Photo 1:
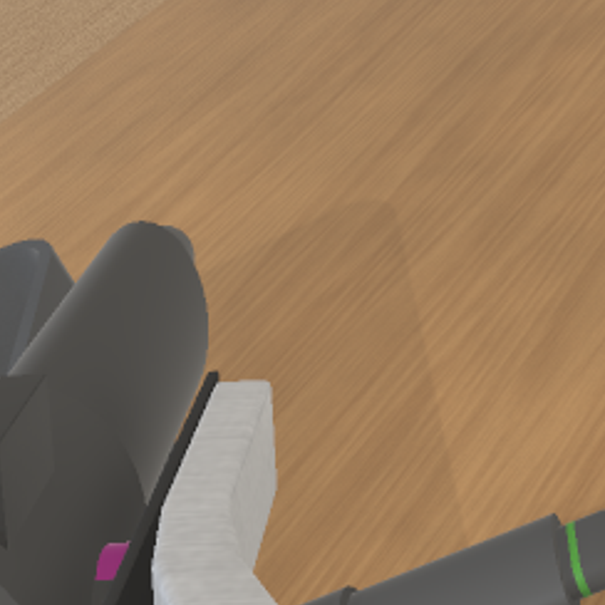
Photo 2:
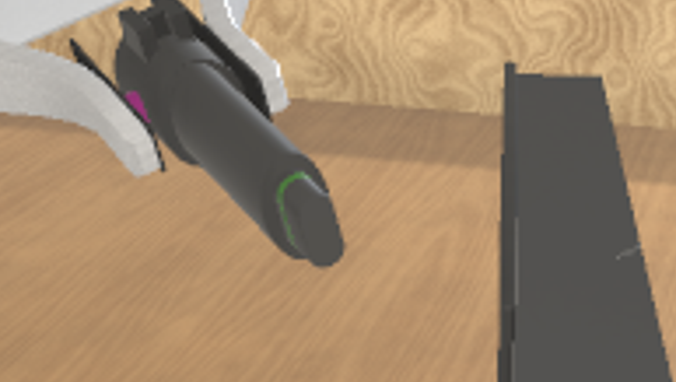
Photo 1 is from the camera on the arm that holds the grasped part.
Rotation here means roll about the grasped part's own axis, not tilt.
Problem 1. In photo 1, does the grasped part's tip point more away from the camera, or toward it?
away

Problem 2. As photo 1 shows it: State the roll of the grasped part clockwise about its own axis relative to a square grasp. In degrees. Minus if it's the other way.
0.0
